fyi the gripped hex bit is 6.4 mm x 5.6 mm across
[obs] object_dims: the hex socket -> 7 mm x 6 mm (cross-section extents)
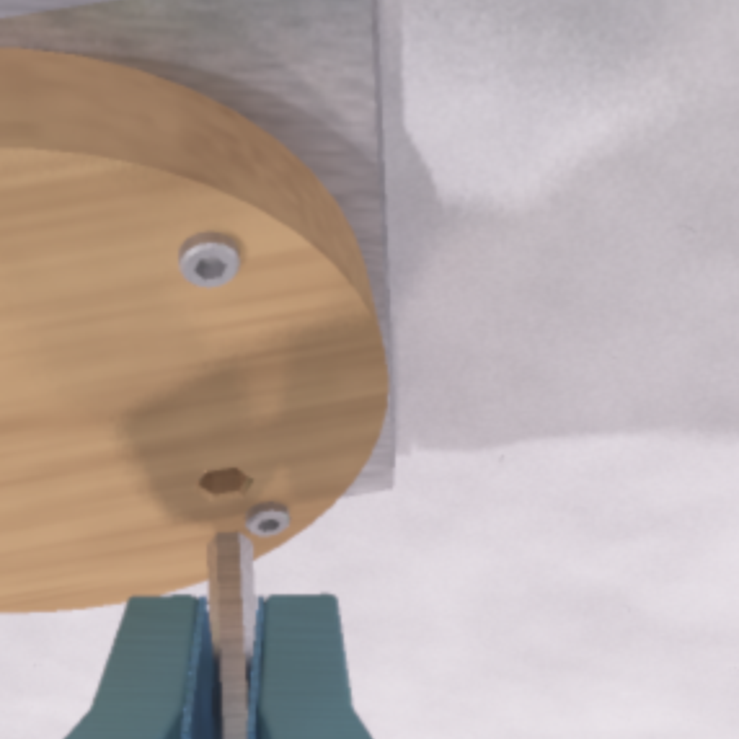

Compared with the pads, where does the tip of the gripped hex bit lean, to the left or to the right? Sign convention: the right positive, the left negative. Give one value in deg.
-4
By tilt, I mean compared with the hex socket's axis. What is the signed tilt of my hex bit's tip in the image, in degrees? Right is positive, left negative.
5°
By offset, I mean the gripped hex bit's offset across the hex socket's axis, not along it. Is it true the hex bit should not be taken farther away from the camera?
Yes
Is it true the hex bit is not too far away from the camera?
No
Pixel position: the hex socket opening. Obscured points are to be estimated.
(223, 485)
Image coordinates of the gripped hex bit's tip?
(229, 541)
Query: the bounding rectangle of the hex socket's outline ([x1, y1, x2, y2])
[199, 471, 247, 498]
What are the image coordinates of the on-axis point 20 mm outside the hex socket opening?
(243, 613)
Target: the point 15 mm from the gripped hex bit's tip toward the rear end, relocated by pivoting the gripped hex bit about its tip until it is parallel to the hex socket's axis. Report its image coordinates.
(244, 635)
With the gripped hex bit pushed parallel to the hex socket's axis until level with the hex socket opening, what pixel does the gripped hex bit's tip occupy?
(225, 514)
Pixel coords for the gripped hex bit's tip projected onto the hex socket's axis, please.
(228, 512)
